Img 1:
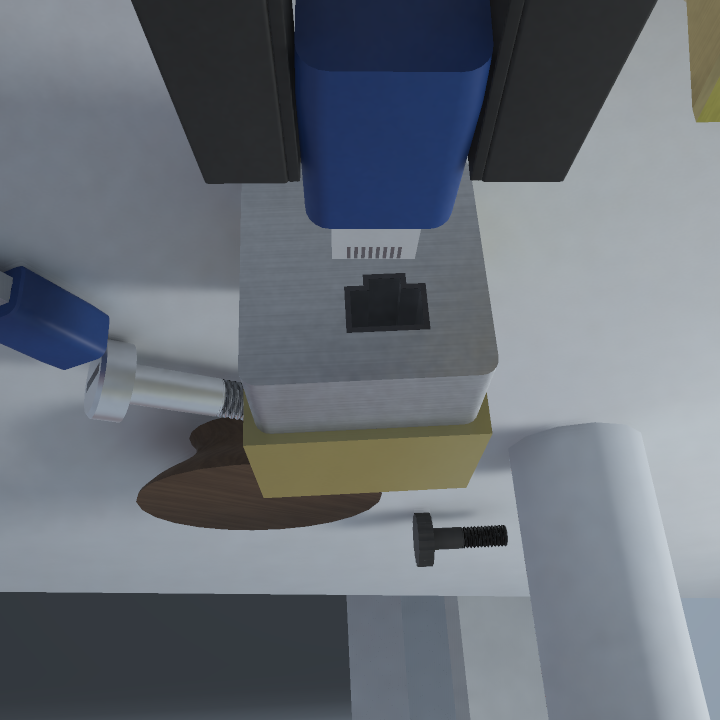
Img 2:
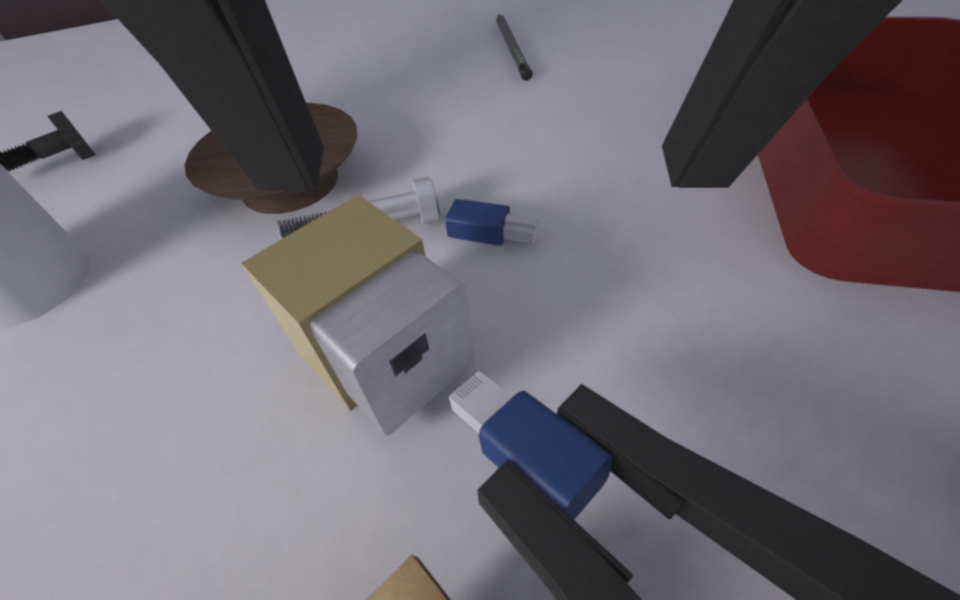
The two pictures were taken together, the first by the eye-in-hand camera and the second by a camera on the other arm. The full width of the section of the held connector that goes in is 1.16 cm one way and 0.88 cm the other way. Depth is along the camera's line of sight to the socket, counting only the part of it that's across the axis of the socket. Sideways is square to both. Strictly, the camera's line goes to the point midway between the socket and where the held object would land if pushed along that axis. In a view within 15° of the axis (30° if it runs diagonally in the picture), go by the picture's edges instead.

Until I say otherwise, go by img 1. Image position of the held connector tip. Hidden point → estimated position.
[372, 238]
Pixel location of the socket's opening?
[386, 307]
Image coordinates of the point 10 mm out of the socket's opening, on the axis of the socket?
[389, 275]
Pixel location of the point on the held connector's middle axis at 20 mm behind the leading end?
[380, 157]
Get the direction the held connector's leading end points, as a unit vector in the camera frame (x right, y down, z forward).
[-0.03, 0.32, 0.95]
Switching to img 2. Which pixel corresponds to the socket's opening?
[410, 354]
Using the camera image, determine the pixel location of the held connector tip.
[465, 390]
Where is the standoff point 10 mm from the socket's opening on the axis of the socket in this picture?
[431, 374]
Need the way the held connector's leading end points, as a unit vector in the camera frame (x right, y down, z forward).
[-0.68, -0.44, 0.58]
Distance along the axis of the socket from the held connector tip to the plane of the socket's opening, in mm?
21.5 mm
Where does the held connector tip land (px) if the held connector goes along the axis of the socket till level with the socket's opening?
[416, 347]
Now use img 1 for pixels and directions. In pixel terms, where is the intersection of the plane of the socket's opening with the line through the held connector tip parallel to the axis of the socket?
[369, 313]
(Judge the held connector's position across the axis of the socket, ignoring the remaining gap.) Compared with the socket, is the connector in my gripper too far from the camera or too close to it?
It's too close to the camera.
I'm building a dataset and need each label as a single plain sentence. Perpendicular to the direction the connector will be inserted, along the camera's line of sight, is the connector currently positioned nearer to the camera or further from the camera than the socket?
It is positioned nearer to the camera.
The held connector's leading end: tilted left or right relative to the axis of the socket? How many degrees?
1.4° left
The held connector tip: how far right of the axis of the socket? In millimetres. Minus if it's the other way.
-2.8
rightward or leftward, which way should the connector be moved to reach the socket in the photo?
rightward
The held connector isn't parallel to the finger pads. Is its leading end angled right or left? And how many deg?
0.9° left
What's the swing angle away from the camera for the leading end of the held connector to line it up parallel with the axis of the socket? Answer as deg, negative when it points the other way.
-7.1
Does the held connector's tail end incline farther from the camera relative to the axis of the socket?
no
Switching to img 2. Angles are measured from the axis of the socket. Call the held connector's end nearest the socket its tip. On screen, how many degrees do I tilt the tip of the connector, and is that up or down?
1.6°, up
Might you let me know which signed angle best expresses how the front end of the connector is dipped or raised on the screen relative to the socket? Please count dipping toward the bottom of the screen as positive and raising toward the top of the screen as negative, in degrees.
+1.6°
